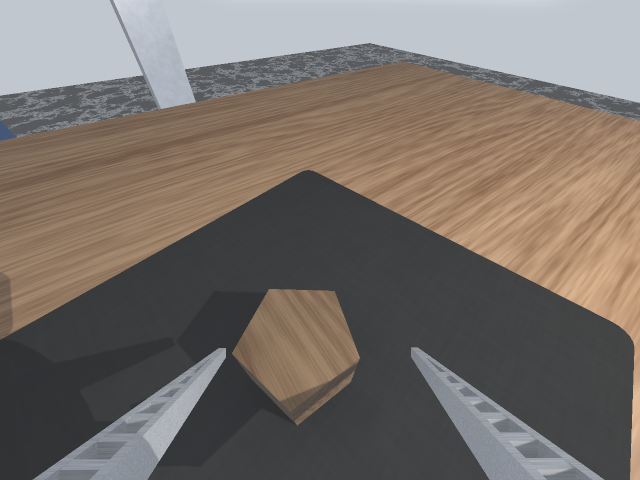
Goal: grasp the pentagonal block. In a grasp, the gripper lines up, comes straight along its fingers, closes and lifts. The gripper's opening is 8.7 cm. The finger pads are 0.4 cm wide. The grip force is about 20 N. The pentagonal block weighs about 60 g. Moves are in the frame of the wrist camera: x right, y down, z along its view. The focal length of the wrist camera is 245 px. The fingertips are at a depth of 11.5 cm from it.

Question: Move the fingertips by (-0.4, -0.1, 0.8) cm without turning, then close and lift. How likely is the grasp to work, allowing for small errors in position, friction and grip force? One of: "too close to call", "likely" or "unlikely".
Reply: too close to call
